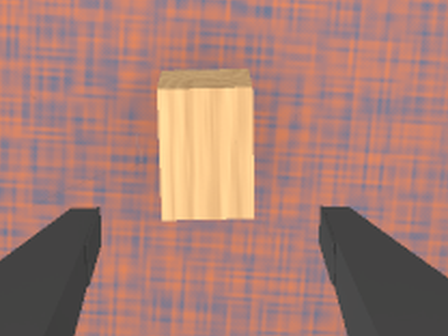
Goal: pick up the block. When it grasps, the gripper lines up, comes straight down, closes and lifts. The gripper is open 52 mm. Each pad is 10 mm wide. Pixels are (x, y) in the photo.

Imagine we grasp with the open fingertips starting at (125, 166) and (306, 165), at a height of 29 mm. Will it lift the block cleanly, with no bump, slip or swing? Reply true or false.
false
